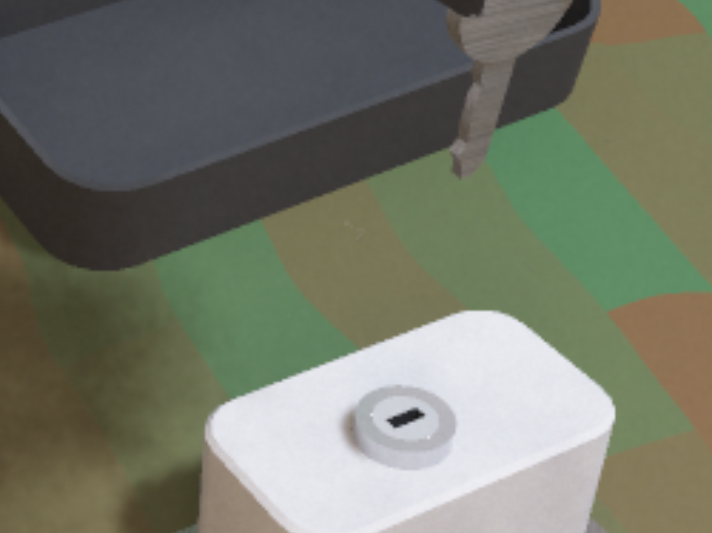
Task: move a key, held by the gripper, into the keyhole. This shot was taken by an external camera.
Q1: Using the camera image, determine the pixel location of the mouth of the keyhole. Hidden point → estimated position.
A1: [405, 418]
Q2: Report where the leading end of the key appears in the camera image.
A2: [460, 173]
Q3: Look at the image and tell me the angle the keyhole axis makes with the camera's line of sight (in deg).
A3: 49
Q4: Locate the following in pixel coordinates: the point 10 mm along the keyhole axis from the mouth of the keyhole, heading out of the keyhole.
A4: [411, 380]
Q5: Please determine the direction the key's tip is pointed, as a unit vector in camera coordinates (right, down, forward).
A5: [-0.08, 0.77, 0.63]
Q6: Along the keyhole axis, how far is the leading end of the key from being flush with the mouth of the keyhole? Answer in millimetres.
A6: 61.2 mm
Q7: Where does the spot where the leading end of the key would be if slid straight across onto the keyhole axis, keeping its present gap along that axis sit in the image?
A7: [446, 162]
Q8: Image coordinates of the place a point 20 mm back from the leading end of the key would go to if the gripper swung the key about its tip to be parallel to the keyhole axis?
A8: [477, 75]
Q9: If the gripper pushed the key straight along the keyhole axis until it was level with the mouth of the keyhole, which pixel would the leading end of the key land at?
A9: [418, 430]
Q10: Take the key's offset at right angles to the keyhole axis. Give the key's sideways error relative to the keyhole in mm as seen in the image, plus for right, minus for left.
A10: +2.8 mm
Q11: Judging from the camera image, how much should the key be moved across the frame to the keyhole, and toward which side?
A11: 2.8 mm toward the left
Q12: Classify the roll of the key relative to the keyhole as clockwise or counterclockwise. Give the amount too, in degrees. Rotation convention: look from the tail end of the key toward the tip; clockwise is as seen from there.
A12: Can't tell exactly from this view: somewhere between 3 deg clockwise and 25 deg counterclockwise. I'd look again from closer, or from another side.
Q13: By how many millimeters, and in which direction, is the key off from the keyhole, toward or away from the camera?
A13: 3.1 mm toward the camera
